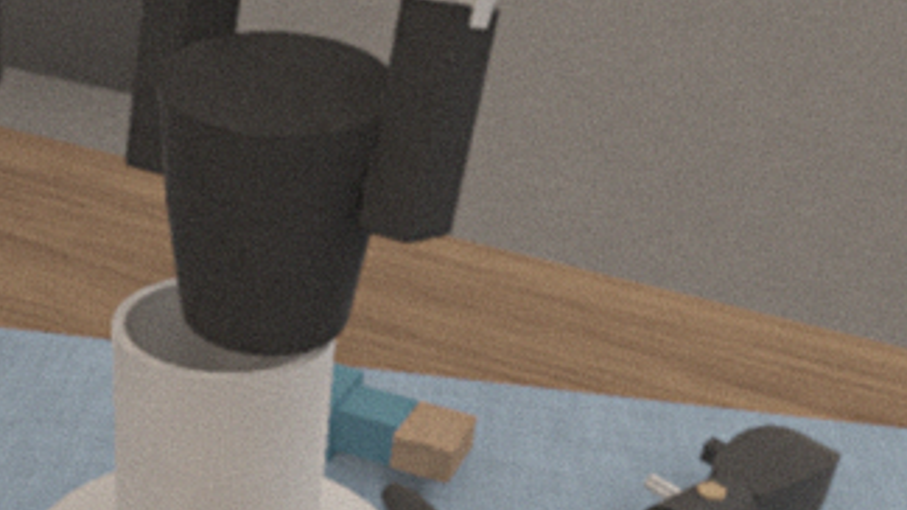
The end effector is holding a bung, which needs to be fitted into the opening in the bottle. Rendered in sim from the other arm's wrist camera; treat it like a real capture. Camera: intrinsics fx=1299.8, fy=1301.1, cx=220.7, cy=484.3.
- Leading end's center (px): (265, 306)
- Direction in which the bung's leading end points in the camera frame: [-0.02, 0.74, 0.67]
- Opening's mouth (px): (223, 323)
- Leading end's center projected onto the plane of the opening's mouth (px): (264, 323)
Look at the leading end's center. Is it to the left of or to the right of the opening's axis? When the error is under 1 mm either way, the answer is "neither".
Right
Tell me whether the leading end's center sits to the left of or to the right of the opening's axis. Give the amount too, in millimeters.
6.1 mm right
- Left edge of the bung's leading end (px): (180, 303)
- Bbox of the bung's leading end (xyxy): [181, 260, 350, 356]
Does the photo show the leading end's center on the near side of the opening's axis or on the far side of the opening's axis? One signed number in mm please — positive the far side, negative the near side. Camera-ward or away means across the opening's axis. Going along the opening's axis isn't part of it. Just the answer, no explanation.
0.4
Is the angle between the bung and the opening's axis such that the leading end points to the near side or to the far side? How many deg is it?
7° to the far side
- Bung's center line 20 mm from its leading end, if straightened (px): (272, 177)
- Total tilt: 7°
